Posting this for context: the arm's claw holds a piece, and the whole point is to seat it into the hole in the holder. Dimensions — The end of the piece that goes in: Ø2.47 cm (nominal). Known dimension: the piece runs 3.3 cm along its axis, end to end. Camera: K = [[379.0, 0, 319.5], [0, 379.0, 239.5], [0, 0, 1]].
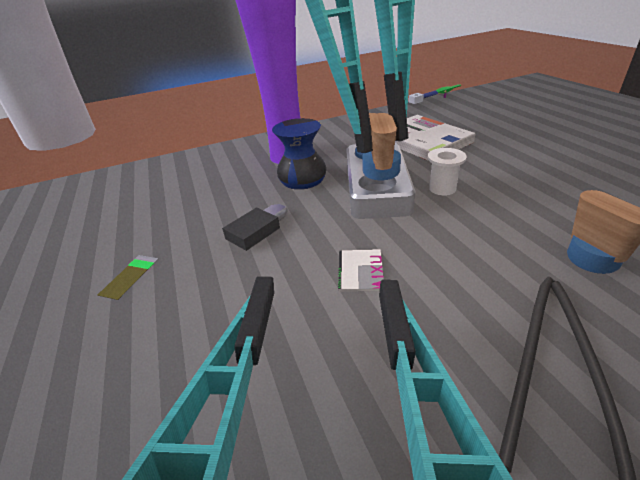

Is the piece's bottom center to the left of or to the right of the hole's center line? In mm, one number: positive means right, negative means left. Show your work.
Bottom at (381, 171), hole at (377, 181)
Gap along the axis ≈ 6.3 mm
Pushed straight in, it lands at (381, 180)
Its miss has a component of 4.0 px right
Scale that way ≈ 1.51 px/mm
Offset = 4.0 / 1.51 = 2.6 mm
Final answer: 2.6

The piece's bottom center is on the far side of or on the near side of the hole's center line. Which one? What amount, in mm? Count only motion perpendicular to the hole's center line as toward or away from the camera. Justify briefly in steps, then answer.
Bottom at (381, 171), hole at (377, 181)
Gap along the axis ≈ 6.3 mm
Pushed straight in, it lands at (381, 180)
Its miss has a component of 1.5 px to the far side
Scale that way ≈ 0.72 px/mm
Offset = 1.5 / 0.72 = 2.1 mm
Final answer: far side, 2.1 mm

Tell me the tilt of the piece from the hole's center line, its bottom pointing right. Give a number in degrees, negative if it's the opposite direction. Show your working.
Bottom at (381, 171)
30 mm back along its center line: (382, 127)
If it were straight, that would be at (382, 127)
The difference has a component of 0.0 px right
At about 1.65 px/mm, that's 0.0 / 1.65 = 0.0 mm
Its rear end leans asin(0.0 / 30) = 0° that way
Final answer: 0
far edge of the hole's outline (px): (377, 172)
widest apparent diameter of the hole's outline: 38 px
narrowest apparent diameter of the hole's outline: 18 px
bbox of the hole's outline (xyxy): [358, 172, 396, 191]
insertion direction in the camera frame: [0.08, 0.79, 0.60]
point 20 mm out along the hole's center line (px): (377, 154)
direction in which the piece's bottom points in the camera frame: [0.08, 0.79, 0.60]
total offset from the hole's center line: 3.3 mm
